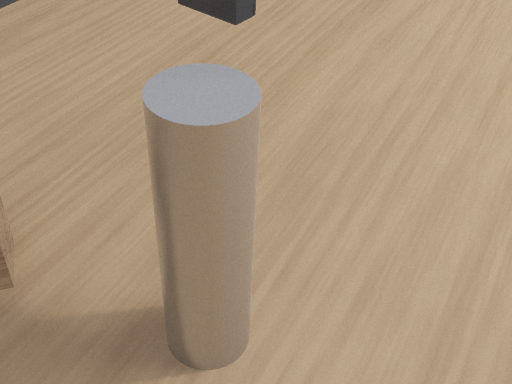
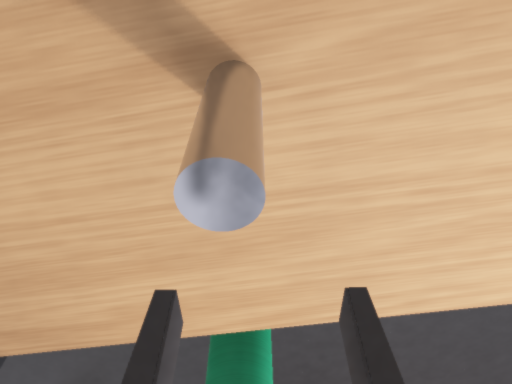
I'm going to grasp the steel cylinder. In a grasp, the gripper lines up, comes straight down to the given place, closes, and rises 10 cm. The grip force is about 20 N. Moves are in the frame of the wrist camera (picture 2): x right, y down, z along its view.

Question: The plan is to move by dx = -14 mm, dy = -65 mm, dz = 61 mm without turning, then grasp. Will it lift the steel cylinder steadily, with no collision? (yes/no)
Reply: yes

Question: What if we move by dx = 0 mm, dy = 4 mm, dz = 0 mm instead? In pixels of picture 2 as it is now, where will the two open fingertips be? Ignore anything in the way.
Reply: [180, 318] and [341, 317]

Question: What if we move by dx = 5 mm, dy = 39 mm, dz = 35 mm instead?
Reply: [210, 375] and [333, 374]

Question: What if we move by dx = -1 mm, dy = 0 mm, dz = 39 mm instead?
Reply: [197, 277] and [318, 276]

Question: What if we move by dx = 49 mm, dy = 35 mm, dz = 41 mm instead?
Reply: [317, 359] and [436, 358]

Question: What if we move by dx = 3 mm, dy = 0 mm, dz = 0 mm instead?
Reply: [190, 306] and [352, 304]

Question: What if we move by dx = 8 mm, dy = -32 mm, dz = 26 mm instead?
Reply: [216, 200] and [348, 198]

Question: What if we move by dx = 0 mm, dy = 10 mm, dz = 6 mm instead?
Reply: [184, 330] and [337, 328]
